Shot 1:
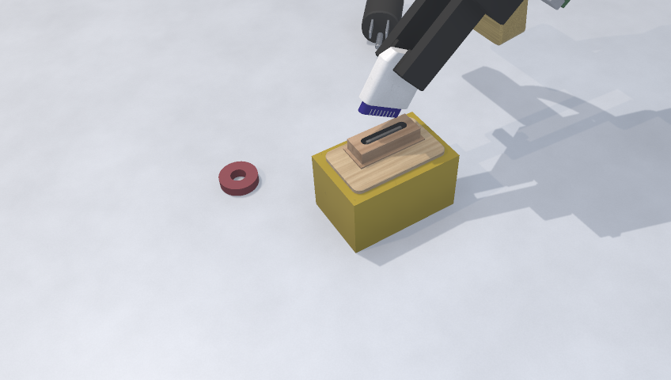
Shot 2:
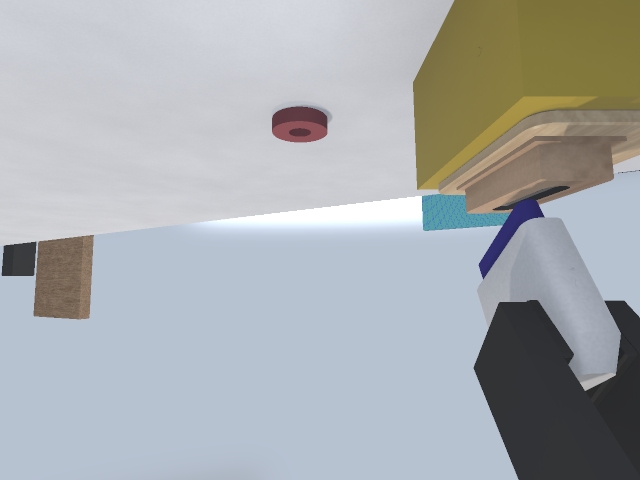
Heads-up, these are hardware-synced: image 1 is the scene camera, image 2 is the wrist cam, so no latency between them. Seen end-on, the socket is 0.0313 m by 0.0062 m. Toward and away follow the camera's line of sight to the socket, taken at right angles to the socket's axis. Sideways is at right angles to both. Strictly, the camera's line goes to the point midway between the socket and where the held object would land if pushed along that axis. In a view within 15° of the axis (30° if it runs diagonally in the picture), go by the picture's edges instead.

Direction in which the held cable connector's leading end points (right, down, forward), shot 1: [-0.40, 0.79, 0.46]
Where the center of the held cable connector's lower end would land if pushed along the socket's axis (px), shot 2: [502, 200]
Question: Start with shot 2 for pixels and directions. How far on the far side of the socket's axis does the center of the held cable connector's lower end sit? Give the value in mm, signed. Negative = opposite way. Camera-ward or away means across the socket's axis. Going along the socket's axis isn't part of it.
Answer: -3
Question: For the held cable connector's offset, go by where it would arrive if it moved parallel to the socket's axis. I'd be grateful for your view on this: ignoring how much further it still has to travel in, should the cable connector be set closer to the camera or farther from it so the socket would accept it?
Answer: farther
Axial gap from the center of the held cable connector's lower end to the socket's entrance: 10 mm
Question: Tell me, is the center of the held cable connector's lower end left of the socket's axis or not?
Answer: Yes
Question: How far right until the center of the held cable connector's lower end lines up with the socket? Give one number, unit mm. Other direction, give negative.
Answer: 6
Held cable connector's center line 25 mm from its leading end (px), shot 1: [396, 76]
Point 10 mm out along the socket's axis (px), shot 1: [384, 120]
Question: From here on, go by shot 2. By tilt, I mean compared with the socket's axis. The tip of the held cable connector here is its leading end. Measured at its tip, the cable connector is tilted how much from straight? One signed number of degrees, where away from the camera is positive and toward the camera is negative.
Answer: +27.3°
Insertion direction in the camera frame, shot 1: [0.04, 0.69, 0.73]
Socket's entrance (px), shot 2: [526, 200]
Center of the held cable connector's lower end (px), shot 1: [377, 113]
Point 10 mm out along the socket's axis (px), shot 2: [528, 236]
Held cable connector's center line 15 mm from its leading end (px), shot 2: [523, 285]
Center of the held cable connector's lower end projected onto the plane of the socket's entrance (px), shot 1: [377, 126]
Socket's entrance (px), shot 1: [384, 132]
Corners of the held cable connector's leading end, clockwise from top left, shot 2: [518, 199], [540, 199], [494, 266], [476, 267]
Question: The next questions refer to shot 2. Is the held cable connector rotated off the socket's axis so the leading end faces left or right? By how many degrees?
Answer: Left, 14.2 deg
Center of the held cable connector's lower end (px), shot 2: [504, 237]
